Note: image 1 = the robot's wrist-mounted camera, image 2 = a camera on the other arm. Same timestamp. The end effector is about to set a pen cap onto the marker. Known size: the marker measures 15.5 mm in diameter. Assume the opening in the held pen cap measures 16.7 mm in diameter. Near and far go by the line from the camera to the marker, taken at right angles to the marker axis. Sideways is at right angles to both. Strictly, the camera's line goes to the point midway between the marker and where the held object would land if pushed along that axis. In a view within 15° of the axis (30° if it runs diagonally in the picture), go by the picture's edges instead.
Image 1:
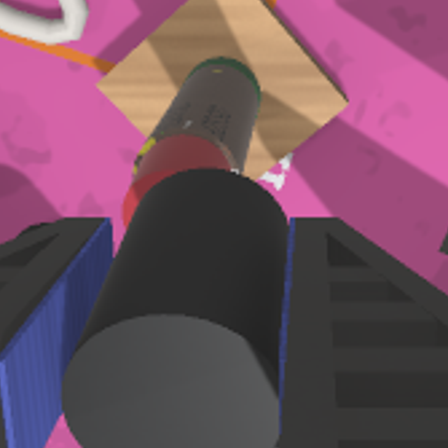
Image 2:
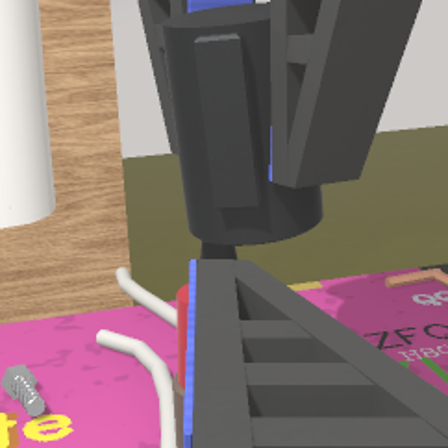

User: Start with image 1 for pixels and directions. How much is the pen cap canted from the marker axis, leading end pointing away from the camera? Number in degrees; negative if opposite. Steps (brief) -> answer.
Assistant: Leading end at (211, 240)
30 mm back along its center line: (175, 398)
If it were straight, that would be at (172, 375)
The difference has a component of 21.9 px further from the camera
At about 9.13 px/mm, that's 21.9 / 9.13 = 2.4 mm
Its back end leans asin(2.4 / 30) = 5° that way, so its leading end points nearer to the camera
Final answer: -5

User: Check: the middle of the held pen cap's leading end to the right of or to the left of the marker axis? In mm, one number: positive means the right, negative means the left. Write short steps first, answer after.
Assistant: Leading end at (211, 240), marker at (158, 245)
Gap along the axis ≈ 3.1 mm
Pushed straight on, it lands at (214, 230)
Its miss has a component of 47.7 px to the right
Scale that way ≈ 7.66 px/mm
Offset = 47.7 / 7.66 = 6.2 mm
Final answer: 6.2

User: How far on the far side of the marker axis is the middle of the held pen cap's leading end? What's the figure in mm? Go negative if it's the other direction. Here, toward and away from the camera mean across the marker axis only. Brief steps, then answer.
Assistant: Image 1: leading end at (211, 240), marker at (158, 245)
Image 2: leading end at (255, 221), marker at (217, 233)
Let g be the gap along the axis, d the offset away from image 1's camera, and s the offset to the right in image 1
s ≈ 6.2 mm
In image 1 it looks -3.1 mm out along the axis: 0.45 g + 0.89 d - 0.06 s = -3.1
In image 2 it looks 1.5 mm out along the axis: 0.96 g - 0.06 d - 0.29 s = 1.5
Solving: g = 3.1 mm, d = -4.7 mm
Final answer: -4.7

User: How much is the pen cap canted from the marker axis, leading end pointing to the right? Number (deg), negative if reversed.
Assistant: -2
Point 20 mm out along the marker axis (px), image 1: (124, 322)
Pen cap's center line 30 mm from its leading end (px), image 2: (233, 22)
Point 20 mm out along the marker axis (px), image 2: (211, 107)
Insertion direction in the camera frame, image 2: [0.05, 0.96, 0.29]
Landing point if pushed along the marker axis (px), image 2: (256, 240)
